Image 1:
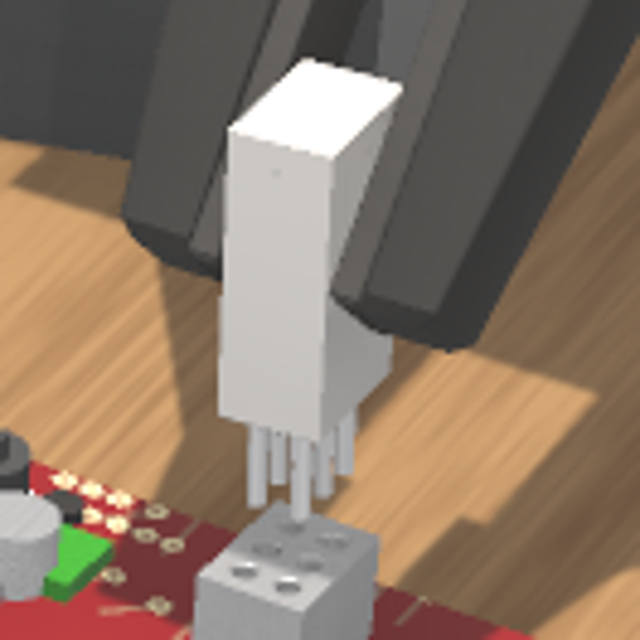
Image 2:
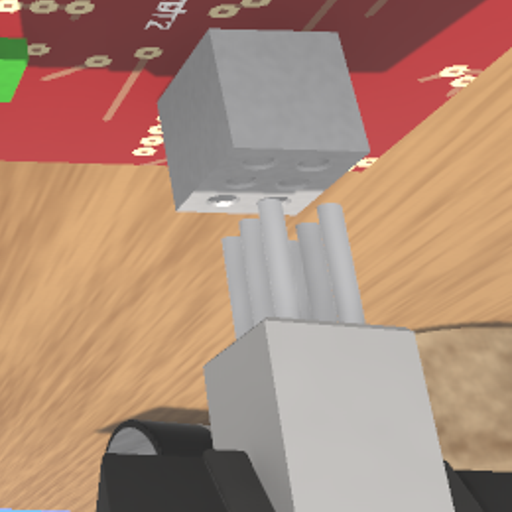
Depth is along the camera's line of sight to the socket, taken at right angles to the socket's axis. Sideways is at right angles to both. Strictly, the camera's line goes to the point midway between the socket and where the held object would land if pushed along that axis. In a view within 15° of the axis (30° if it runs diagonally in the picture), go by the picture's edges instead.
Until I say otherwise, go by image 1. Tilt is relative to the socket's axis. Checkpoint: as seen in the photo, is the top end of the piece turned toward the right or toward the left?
left
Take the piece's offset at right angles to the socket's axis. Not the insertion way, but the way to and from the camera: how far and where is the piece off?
3.2 mm too far from the camera
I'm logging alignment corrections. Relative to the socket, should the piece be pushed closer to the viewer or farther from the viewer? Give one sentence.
It should be pushed closer to the viewer.
